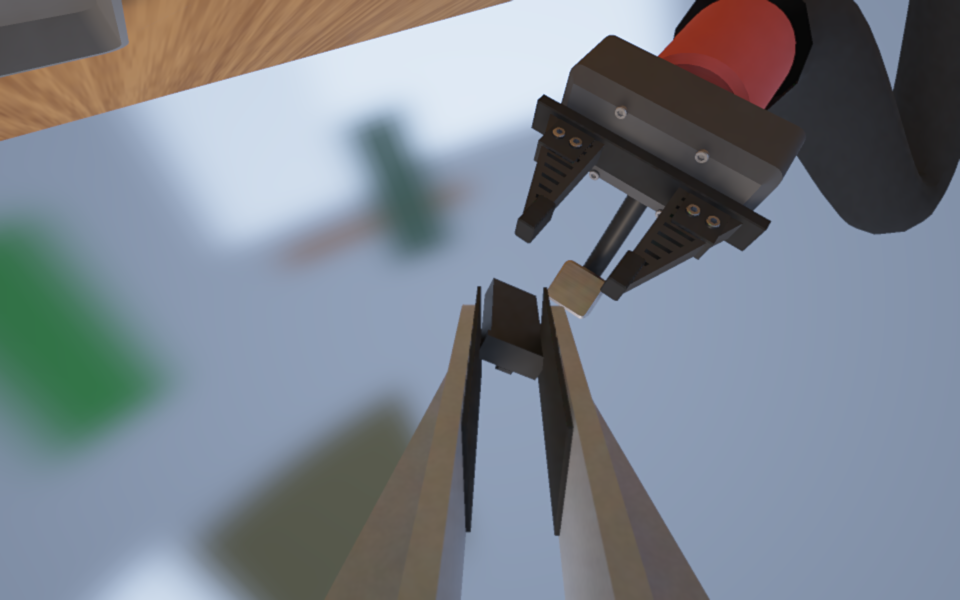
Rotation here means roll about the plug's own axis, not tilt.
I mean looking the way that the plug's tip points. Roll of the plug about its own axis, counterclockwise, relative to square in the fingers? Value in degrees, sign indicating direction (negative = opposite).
-25
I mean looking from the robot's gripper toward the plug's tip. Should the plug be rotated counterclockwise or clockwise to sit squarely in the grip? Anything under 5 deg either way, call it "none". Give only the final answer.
Counterclockwise
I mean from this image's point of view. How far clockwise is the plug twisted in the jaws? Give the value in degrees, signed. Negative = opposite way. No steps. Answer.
25
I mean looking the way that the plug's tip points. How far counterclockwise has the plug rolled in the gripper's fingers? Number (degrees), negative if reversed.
-25
